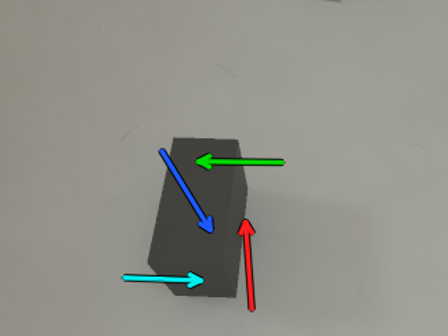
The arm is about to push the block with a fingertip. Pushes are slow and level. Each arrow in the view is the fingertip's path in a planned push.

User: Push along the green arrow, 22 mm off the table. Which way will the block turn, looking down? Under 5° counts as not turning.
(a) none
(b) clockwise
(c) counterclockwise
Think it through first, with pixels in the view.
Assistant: The push goes from (282, 162) to (198, 161).
In the view, it goes mostly left.
The center of mass is at (205, 219).
The push's line passes above the center of mass.
Pushing left, above the center of mass, turns it counterclockwise.
Answer: c
